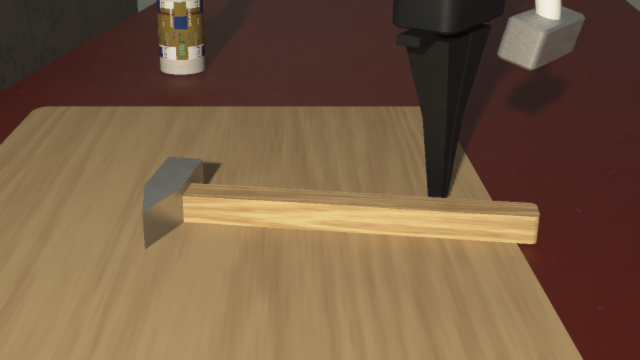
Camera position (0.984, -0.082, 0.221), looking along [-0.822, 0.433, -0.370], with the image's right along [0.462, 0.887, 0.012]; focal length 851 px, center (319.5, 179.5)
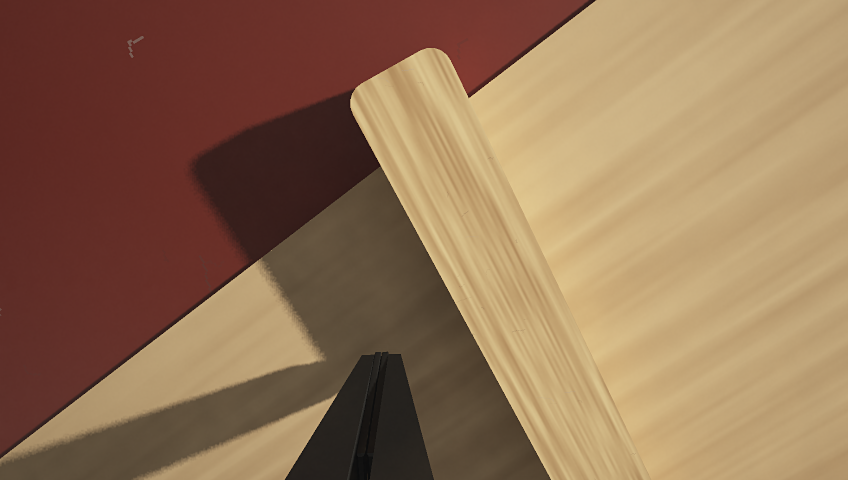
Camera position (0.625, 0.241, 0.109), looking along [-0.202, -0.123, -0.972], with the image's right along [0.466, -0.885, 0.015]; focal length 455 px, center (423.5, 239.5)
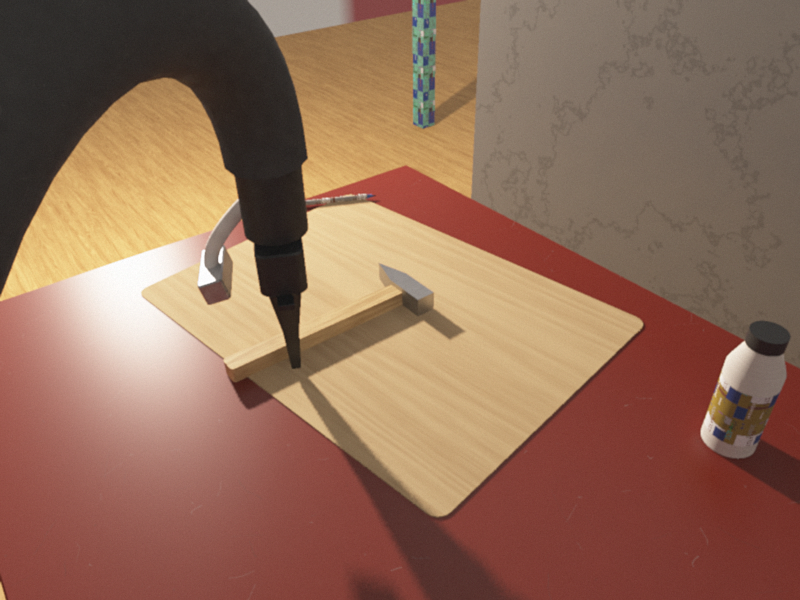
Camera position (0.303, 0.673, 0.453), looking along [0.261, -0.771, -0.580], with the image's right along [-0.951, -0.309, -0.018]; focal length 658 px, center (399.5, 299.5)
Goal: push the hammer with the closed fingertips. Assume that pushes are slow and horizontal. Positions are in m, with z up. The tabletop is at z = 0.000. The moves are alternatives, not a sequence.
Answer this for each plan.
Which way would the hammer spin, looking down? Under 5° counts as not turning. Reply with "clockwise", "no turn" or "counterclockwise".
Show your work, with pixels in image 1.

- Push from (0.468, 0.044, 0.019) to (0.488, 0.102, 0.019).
Center of mass: (195, 197)
Path: (121, 173) to (216, 169)
Looking along the push, its line passes 0.029 m left of the center of mass.
Pushing on the left turns it clockwise.
Answer: clockwise

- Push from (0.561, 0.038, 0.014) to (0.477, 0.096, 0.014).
Center of mass: (195, 197)
Path: (157, 236) to (203, 171)
Looking along the push, its line passes 0.004 m left of the center of mass.
The fingertip meets that side 74° from head-on, so it slides along it, and the force ends up left of the center of mass.
That turns it clockwise.
Answer: clockwise
